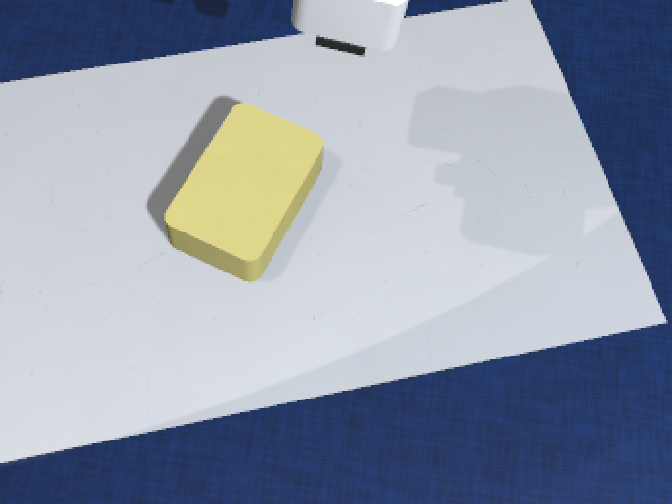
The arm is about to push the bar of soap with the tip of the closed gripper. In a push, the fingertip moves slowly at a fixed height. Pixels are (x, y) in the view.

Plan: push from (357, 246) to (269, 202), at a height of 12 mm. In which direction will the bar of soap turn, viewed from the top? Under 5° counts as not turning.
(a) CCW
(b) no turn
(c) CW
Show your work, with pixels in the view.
In the view, it goes mostly left.
The center of mass is at (246, 190).
The push's line passes through the center of mass.
Pushing left, through the center of mass, slides it with almost no turn.
Answer: b
